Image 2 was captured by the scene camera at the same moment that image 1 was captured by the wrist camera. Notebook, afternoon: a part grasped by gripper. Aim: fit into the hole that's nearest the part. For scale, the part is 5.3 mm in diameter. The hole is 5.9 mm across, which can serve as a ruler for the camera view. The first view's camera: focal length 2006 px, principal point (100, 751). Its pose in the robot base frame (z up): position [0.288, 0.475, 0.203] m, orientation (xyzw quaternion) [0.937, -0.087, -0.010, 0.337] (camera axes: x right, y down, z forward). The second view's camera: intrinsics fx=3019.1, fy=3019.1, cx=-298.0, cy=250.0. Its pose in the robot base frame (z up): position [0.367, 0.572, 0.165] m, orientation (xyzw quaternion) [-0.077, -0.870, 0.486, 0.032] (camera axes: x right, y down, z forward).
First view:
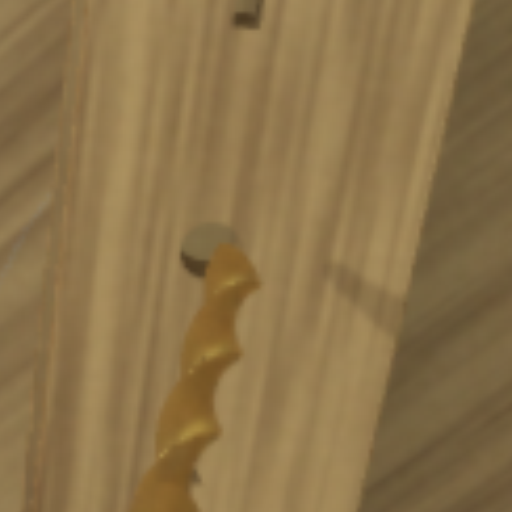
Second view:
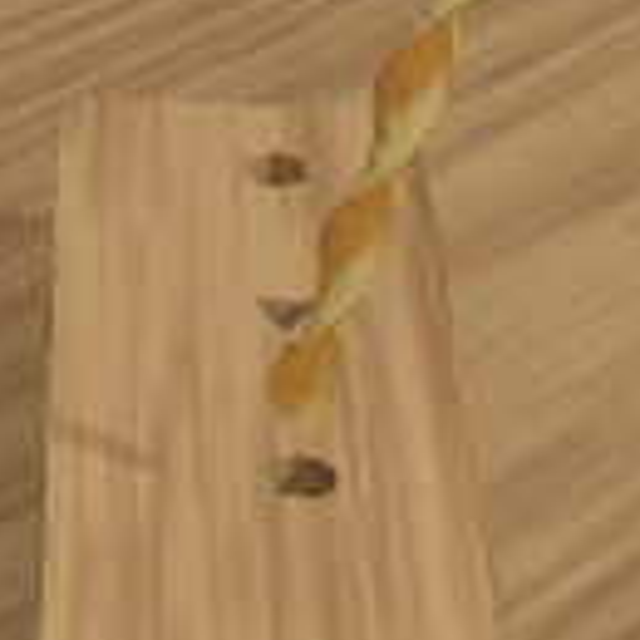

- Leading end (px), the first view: (237, 265)
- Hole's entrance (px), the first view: (210, 251)
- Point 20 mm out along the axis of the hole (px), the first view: (229, 350)
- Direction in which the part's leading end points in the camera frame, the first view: [0.18, -0.63, 0.76]
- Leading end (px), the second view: (291, 409)
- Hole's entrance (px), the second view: (300, 476)
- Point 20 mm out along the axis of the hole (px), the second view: (322, 262)
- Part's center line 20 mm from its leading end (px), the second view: (373, 189)
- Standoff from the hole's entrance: 0.008 m
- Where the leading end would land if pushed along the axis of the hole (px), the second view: (283, 496)
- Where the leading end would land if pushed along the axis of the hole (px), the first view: (229, 226)
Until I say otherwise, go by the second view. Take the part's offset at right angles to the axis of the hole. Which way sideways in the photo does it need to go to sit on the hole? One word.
right
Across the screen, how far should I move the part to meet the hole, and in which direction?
1 mm to the right
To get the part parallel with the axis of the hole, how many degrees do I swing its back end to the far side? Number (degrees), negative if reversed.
-3
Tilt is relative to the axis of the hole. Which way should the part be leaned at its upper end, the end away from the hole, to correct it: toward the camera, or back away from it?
Toward the camera
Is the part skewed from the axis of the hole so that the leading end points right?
No
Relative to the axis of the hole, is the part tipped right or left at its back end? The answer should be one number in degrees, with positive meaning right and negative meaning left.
12
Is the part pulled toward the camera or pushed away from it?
pulled
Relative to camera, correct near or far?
Far
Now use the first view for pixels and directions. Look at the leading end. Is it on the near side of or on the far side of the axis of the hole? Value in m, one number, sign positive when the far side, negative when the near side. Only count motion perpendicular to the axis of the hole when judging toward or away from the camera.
-0.002
